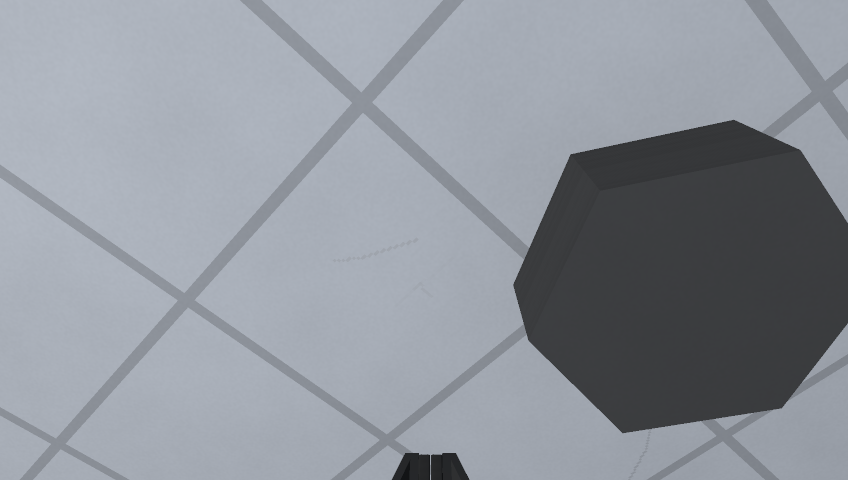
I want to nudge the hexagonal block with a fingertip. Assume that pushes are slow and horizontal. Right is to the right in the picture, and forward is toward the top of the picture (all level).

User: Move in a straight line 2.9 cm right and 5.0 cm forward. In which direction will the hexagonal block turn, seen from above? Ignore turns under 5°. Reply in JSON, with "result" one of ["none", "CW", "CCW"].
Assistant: {"result": "CW"}
